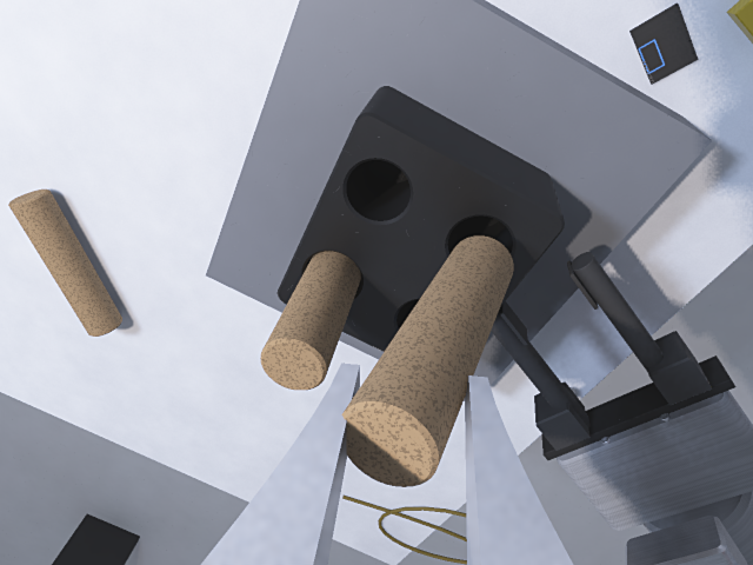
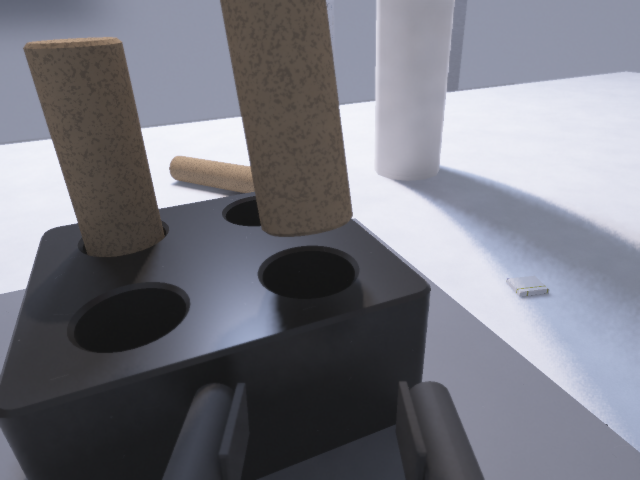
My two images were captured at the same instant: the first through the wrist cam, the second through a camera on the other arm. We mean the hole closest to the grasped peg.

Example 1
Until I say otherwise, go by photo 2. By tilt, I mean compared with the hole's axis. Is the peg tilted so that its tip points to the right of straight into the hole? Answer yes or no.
yes
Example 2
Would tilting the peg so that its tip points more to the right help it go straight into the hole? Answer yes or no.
no
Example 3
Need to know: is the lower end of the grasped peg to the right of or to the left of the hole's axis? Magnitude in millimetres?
0.6 mm right
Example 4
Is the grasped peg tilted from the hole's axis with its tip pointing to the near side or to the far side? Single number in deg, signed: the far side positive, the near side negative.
-12
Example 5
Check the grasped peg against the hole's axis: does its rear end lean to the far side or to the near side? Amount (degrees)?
12 deg to the far side
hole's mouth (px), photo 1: (480, 246)
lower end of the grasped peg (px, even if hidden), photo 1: (481, 264)
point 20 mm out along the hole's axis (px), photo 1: (479, 267)
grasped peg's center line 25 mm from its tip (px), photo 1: (469, 288)
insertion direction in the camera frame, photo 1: [0.17, -0.54, 0.83]
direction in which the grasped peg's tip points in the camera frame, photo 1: [0.38, -0.43, 0.82]
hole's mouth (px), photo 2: (308, 269)
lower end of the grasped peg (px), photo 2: (308, 224)
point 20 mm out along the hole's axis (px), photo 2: (305, 214)
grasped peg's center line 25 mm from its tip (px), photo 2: (295, 144)
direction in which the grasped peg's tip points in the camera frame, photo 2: [0.14, 0.95, 0.26]
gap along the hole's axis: 16.8 mm
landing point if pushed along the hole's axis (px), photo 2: (310, 270)
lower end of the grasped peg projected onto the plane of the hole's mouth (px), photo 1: (481, 246)
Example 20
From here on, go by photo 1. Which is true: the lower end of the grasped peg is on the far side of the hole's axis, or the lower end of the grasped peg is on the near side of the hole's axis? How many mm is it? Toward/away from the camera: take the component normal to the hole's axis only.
0.1 mm to the far side
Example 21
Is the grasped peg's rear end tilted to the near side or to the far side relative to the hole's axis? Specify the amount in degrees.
6 deg to the near side
